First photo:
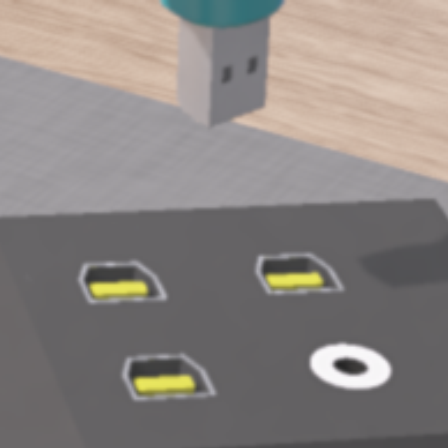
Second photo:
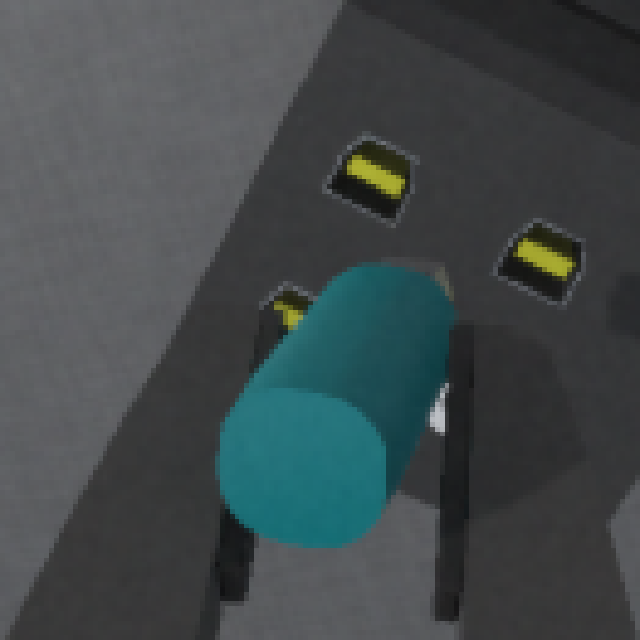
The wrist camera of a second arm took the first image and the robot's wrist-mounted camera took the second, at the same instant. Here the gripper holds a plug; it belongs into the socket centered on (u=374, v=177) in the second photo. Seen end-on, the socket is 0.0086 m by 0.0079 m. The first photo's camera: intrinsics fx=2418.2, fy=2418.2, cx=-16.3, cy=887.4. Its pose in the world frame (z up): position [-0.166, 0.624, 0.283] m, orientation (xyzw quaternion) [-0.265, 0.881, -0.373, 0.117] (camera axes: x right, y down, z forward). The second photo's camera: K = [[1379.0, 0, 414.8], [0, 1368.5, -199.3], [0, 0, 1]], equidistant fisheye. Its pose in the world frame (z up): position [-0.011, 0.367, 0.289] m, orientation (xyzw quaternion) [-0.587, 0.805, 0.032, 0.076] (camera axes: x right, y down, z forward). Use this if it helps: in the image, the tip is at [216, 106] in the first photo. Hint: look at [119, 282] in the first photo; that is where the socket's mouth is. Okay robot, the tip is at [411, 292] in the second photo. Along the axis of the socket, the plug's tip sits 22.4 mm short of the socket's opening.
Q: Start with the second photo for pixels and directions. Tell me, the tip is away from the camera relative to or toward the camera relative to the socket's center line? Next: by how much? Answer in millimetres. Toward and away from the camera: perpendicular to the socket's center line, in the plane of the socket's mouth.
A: away, 3.3 mm

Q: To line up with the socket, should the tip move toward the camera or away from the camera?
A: toward

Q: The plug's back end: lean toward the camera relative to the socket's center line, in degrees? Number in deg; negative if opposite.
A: 0.7

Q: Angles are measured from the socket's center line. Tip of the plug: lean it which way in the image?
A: Left

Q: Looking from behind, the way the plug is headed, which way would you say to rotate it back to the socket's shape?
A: Clockwise.

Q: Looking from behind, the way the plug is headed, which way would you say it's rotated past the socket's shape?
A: Counterclockwise.

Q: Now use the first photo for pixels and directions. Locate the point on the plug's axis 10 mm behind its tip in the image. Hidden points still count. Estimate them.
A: [220, 19]

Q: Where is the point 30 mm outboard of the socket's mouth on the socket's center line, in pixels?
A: [147, 34]

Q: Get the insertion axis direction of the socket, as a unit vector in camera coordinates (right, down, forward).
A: [-0.06, 0.73, 0.68]

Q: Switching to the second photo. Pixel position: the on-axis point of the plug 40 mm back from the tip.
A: [311, 454]

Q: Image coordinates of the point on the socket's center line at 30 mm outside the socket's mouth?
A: [335, 261]

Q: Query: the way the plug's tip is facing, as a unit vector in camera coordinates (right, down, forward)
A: [0.18, 0.05, 0.98]

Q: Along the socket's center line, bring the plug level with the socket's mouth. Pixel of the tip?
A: [430, 225]

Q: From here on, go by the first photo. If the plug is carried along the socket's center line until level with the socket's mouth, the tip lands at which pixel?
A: [191, 288]

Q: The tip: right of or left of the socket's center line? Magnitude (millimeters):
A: right, 8.5 mm

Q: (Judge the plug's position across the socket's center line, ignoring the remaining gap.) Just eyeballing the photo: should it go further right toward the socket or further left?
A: It should go further left.
